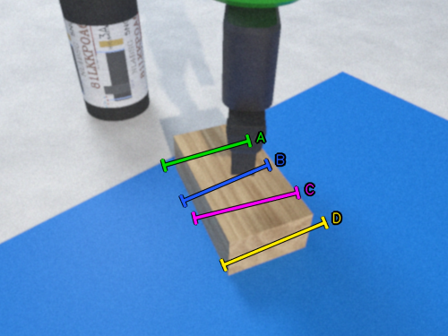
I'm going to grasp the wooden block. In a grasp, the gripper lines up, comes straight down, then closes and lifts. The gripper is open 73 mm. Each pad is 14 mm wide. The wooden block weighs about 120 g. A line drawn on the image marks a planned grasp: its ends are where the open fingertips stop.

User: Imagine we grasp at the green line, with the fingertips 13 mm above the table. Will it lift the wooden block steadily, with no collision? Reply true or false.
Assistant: true
